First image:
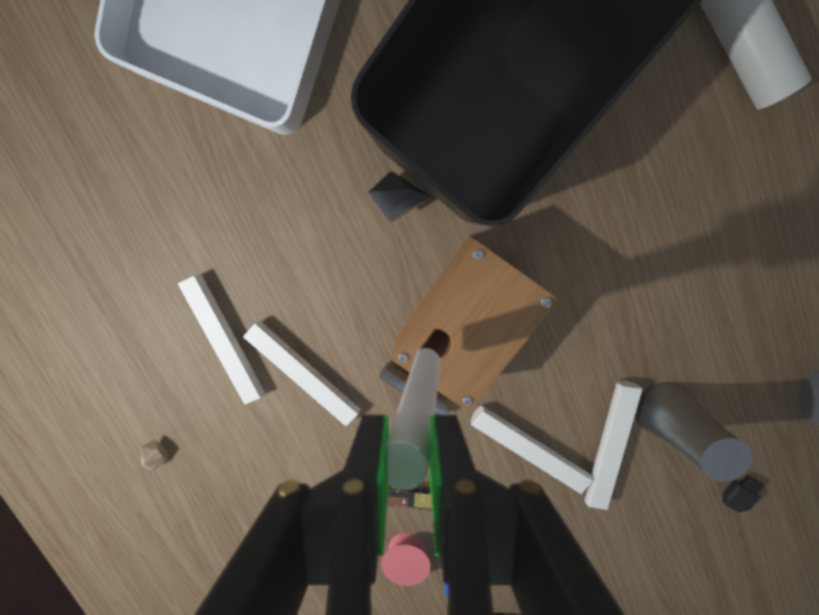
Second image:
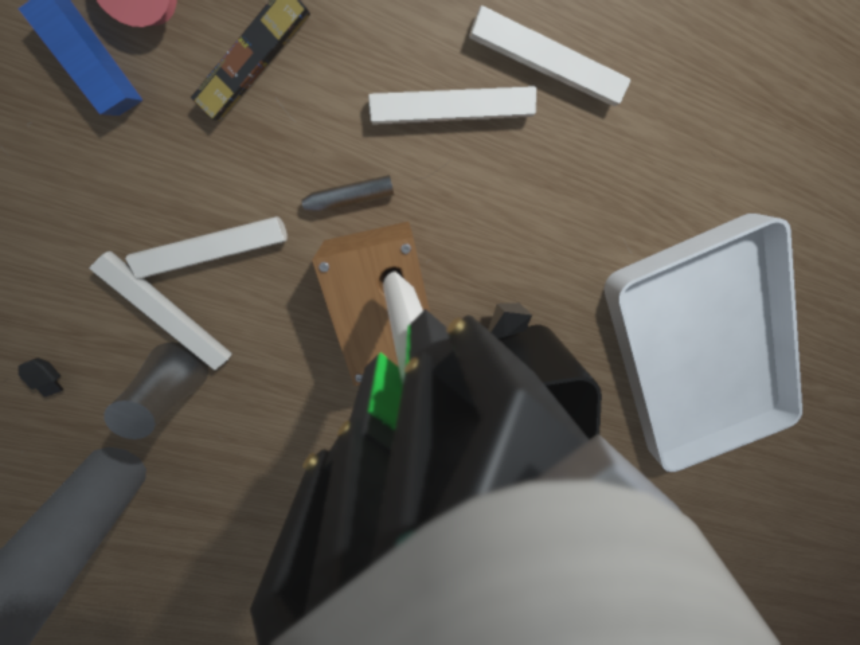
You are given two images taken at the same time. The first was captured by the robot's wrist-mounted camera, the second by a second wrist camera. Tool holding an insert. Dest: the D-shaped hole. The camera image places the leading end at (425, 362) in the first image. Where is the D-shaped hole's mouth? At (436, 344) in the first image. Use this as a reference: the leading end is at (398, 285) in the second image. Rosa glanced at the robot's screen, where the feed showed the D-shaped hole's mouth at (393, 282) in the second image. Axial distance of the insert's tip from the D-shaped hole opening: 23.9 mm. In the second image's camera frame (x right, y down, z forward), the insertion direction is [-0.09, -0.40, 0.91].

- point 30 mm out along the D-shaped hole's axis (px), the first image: (436, 362)
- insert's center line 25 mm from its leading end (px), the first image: (421, 378)
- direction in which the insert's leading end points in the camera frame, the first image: [0.11, -0.18, 0.98]
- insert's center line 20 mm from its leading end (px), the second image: (402, 298)
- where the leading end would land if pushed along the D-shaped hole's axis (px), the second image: (397, 272)
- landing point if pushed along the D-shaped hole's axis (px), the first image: (426, 348)
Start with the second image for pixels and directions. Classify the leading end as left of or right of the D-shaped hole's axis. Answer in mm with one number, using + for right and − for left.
+2.3
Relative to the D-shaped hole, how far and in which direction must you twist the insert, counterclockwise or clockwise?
Twist it 34° clockwise.
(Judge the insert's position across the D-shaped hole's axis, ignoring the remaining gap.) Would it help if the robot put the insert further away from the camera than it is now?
Yes
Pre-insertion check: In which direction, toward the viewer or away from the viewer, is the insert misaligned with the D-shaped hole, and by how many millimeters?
Toward the viewer, 6.0 mm
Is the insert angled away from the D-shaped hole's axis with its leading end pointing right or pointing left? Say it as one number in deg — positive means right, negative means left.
-4
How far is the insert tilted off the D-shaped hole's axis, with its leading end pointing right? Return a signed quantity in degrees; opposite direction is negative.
-4
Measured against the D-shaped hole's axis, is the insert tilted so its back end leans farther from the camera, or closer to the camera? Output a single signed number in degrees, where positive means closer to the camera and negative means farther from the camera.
+1
